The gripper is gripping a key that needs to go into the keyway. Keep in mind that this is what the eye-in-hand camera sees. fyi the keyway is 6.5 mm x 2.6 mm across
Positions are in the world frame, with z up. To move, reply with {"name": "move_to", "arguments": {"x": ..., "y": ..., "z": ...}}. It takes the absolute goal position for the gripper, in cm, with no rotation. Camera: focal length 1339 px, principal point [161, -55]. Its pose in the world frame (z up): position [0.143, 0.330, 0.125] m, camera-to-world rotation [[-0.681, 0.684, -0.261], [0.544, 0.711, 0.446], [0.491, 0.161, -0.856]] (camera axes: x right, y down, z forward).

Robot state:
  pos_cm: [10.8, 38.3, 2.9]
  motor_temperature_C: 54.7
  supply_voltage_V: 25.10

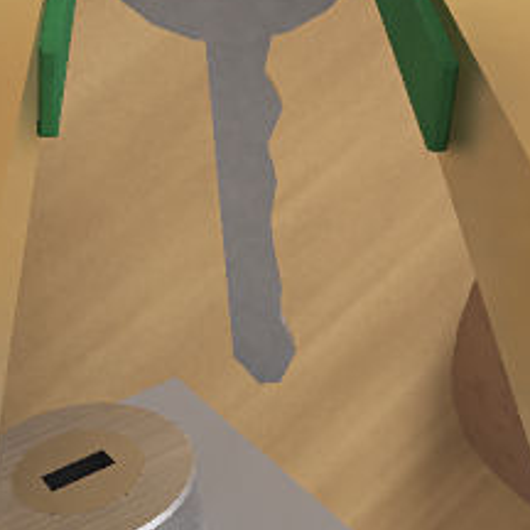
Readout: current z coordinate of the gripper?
2.9

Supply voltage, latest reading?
25.10 V
